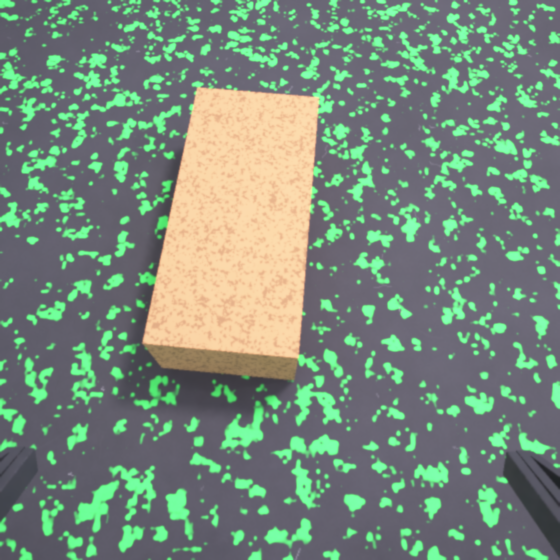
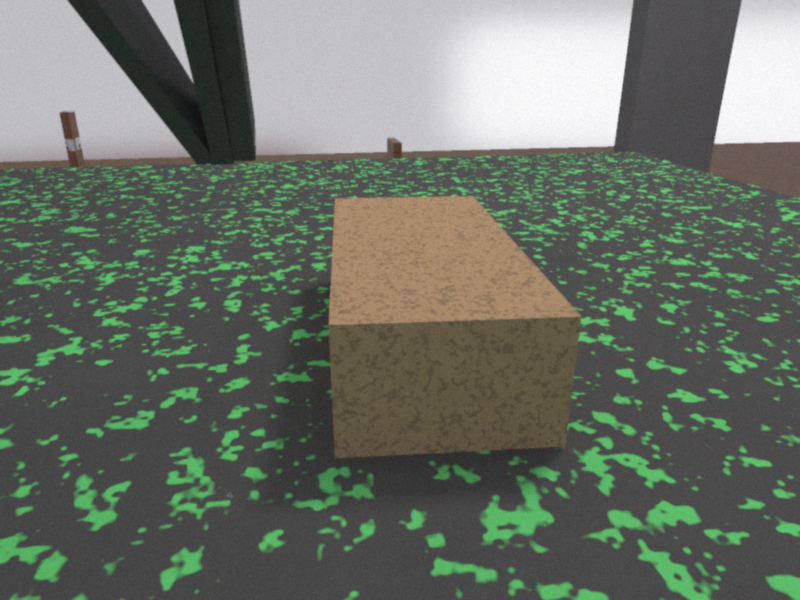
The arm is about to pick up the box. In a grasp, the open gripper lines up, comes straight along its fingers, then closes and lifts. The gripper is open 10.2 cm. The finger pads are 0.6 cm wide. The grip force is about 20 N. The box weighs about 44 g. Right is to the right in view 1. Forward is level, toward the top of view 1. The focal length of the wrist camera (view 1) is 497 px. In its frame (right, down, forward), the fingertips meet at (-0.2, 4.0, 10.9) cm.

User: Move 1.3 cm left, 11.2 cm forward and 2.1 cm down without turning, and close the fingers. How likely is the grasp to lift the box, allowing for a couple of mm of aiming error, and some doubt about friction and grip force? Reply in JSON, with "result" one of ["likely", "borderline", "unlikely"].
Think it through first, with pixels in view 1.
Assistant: Open fingertips: (89, 123) and (380, 128)
Their height above the table: 5.0 cm
Way in: clear.
Between the pads: nothing. They close 2.2 cm short of it.
Answer: {"result": "unlikely"}
